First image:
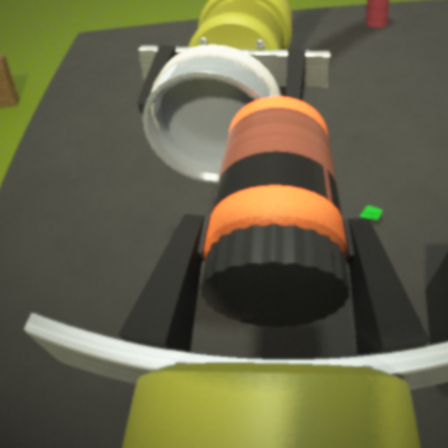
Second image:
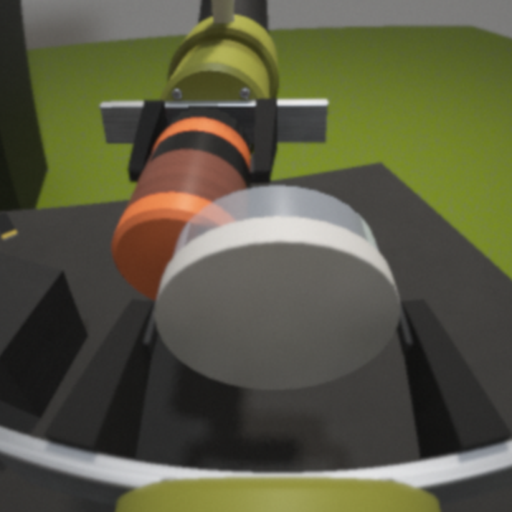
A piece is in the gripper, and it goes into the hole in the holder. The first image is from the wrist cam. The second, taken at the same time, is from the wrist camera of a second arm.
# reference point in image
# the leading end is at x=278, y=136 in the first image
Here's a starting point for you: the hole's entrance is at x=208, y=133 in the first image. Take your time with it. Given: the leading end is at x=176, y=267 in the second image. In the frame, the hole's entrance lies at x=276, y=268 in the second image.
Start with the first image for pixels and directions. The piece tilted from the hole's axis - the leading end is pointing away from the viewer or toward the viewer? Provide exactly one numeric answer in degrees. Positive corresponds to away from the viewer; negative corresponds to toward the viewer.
0
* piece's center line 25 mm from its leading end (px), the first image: x=277, y=175
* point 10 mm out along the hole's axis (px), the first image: x=204, y=147
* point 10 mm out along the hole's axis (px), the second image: x=275, y=246
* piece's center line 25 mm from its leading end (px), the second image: x=188, y=217
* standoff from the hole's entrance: 0.1 mm
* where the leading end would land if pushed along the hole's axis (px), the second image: x=176, y=267
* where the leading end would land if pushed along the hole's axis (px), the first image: x=278, y=136
